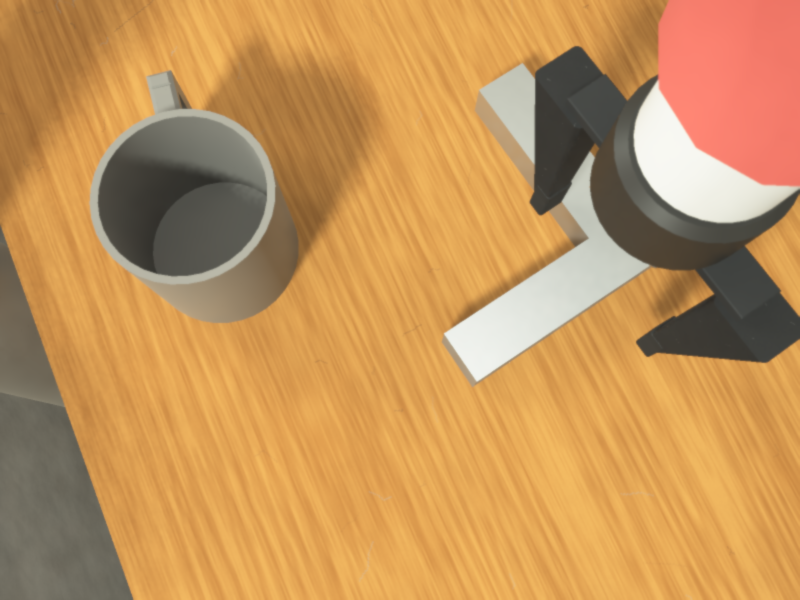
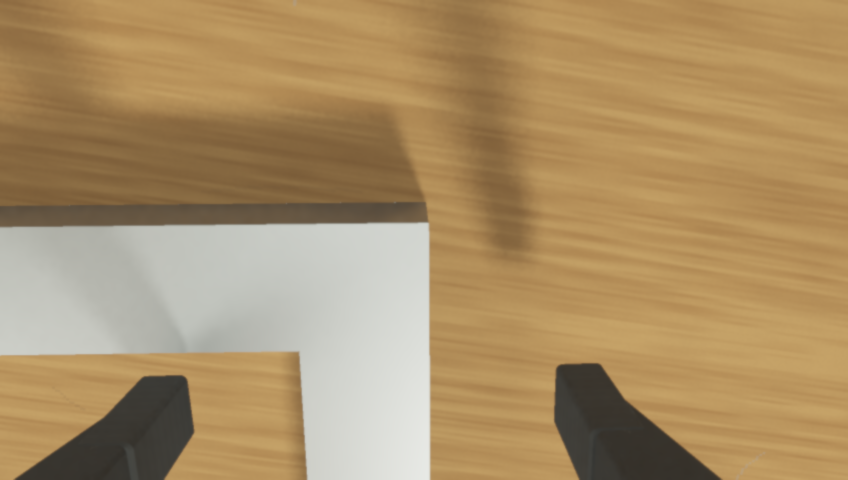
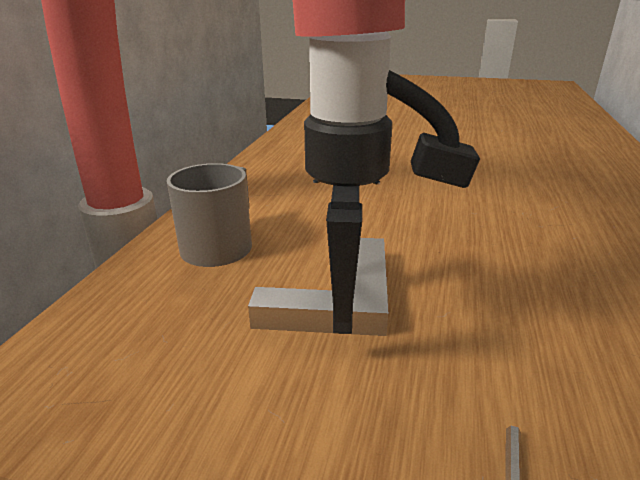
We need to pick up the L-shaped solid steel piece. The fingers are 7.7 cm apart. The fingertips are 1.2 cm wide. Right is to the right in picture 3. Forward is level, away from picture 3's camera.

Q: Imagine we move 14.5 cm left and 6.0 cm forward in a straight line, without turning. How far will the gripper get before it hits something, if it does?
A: About 12.1 cm
